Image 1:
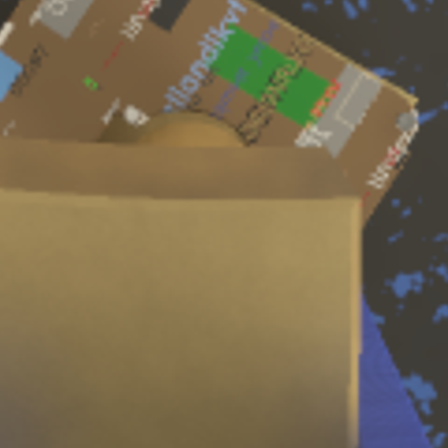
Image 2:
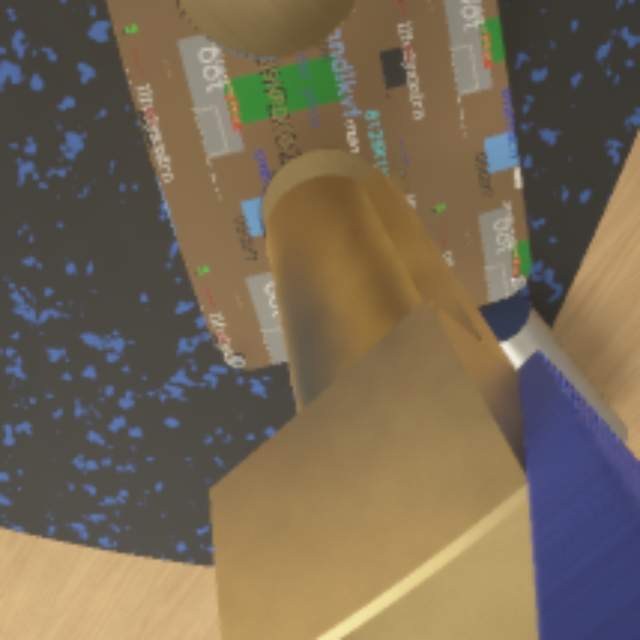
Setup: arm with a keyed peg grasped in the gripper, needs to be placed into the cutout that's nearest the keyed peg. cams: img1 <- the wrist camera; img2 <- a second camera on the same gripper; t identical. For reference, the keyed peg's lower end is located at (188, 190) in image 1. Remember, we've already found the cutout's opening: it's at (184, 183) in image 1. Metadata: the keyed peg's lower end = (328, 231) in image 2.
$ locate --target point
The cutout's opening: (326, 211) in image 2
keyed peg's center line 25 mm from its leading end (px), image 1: (182, 211)
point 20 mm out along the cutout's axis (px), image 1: (178, 198)
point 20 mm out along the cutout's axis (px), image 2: (337, 241)
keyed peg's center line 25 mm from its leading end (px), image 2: (343, 274)
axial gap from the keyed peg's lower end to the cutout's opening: 11 mm
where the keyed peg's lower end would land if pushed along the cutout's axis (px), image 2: (322, 215)
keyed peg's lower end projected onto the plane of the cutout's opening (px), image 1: (191, 183)
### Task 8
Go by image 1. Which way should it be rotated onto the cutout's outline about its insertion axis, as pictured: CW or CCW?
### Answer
CW
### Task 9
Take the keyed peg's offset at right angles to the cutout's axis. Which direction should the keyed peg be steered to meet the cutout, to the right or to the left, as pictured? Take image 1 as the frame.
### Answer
It should be steered to the left.
